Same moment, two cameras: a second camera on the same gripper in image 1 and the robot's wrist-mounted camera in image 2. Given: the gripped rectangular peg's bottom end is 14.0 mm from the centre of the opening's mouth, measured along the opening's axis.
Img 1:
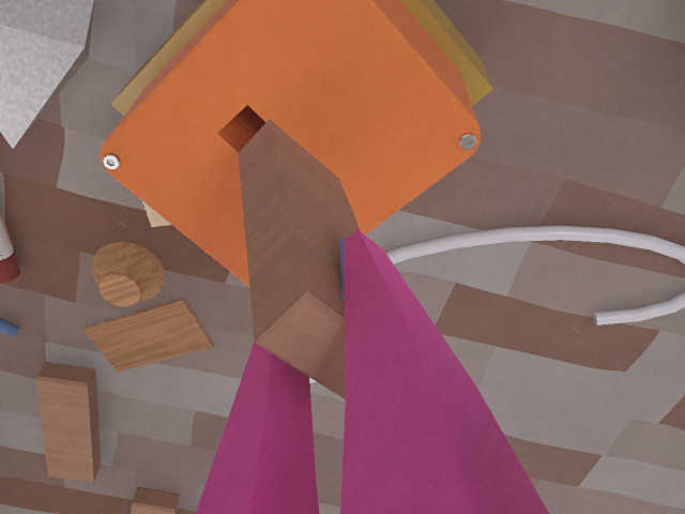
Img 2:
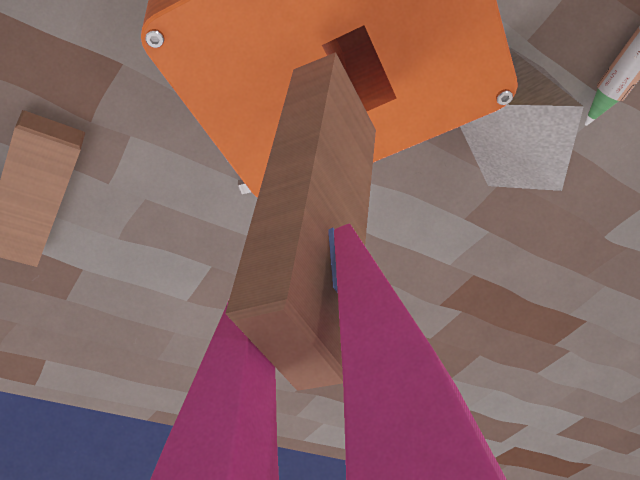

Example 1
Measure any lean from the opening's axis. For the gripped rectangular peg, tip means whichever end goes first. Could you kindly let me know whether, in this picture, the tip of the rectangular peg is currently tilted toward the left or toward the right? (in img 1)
The tip is tilted toward the left.
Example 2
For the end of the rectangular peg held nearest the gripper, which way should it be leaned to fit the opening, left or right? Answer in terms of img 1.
left
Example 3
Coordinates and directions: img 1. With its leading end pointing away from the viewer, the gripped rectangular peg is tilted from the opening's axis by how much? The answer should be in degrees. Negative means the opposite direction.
+7
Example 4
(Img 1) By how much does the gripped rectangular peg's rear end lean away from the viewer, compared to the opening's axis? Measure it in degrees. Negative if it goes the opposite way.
-7
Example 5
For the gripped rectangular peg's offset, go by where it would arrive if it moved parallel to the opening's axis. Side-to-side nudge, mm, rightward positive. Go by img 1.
-7.9 mm
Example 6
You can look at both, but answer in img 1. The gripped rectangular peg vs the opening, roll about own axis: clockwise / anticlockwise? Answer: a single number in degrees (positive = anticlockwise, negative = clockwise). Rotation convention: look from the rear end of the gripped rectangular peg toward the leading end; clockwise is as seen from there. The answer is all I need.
+2
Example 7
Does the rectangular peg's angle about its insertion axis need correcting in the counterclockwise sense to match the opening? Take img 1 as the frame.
No.
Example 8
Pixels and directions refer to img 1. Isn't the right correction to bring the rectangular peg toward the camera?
No
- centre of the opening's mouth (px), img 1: (266, 150)
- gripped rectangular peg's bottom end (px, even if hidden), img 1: (289, 164)
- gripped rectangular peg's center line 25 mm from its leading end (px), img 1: (299, 202)
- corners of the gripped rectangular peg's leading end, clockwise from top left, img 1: (269, 123), (333, 177), (308, 203), (243, 151)
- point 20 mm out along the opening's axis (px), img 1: (257, 181)
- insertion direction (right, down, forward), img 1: [0.03, -0.58, 0.82]
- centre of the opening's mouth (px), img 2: (360, 72)
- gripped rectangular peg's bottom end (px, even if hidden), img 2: (336, 98)
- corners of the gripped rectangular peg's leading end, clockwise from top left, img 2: (299, 69), (334, 55), (371, 125), (338, 136)
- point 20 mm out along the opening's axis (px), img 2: (370, 109)
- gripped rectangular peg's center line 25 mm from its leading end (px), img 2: (327, 150)
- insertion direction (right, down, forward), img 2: [-0.09, -0.71, 0.69]
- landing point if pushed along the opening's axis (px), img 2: (331, 73)
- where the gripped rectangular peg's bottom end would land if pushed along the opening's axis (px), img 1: (294, 144)
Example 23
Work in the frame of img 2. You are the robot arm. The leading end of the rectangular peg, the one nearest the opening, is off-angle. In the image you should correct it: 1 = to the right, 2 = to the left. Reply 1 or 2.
2
